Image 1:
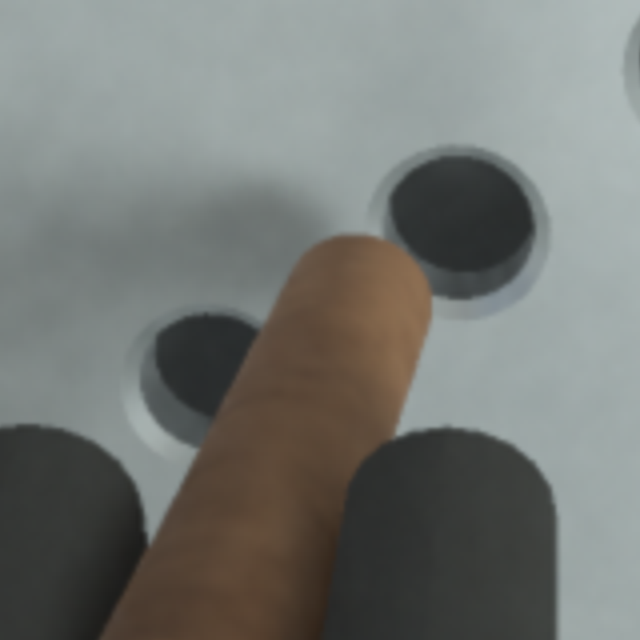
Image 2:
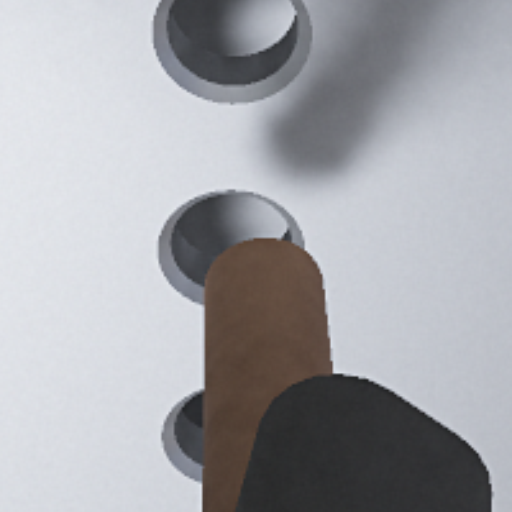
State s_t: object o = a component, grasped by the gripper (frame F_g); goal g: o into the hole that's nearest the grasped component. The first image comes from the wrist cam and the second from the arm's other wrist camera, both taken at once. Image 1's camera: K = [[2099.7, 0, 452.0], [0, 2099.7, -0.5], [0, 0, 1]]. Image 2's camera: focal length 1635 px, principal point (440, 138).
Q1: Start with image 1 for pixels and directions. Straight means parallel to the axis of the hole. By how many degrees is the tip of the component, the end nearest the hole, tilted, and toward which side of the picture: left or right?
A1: 3° to the right
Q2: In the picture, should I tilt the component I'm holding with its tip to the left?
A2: Yes
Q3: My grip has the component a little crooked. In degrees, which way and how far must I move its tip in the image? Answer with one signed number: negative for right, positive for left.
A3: 3°
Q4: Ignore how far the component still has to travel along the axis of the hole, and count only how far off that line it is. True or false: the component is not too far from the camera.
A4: False
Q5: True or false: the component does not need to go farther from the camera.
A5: True
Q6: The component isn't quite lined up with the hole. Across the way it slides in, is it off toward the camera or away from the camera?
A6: away
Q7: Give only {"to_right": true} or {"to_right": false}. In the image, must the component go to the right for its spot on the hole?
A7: {"to_right": true}
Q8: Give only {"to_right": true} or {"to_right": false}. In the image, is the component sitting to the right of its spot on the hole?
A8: {"to_right": false}
